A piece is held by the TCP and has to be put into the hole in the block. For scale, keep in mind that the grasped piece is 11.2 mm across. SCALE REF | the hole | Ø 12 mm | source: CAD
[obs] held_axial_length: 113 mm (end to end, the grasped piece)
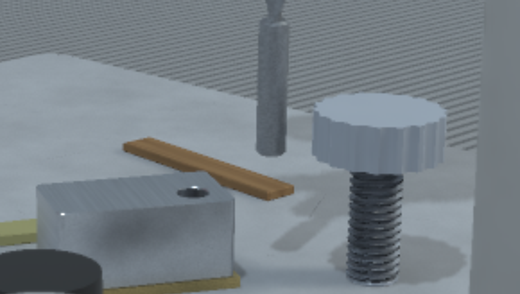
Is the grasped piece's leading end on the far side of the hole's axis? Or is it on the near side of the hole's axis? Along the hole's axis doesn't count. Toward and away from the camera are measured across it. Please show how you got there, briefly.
Lower end at (270, 153), hole at (192, 192)
Gap along the axis ≈ 9.3 mm
Pushed straight in, it lands at (270, 177)
Its miss has a component of 17.1 px to the far side
Scale that way ≈ 0.83 px/mm
Offset = 17.1 / 0.83 = 20.6 mm
Final answer: far side

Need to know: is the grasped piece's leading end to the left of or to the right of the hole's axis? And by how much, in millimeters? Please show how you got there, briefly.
Lower end at (270, 153), hole at (192, 192)
Gap along the axis ≈ 9.3 mm
Pushed straight in, it lands at (270, 177)
Its miss has a component of 77.0 px right
Scale that way ≈ 2.72 px/mm
Offset = 77.0 / 2.72 = 28.3 mm
Final answer: right, 28.3 mm

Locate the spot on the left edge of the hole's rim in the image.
(176, 192)

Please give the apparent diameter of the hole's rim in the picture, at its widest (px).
33 px

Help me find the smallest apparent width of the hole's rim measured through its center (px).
10 px

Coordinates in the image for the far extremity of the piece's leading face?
(270, 149)

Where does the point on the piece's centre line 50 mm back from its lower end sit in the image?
(274, 21)

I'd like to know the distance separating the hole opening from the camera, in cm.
65.3 cm

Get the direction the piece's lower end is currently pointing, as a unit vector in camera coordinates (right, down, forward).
[-0.01, 0.96, 0.29]

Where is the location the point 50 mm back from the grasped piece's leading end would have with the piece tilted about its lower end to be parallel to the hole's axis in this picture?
(274, 21)
